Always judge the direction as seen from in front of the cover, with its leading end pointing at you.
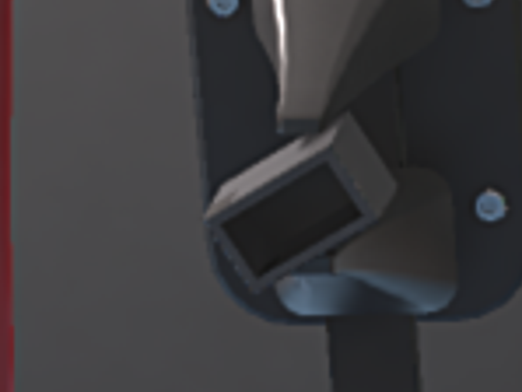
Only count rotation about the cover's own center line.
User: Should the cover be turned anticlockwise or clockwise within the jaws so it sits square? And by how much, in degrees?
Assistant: Clockwise, 29°

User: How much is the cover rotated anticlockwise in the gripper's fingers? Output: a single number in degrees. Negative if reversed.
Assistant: 29
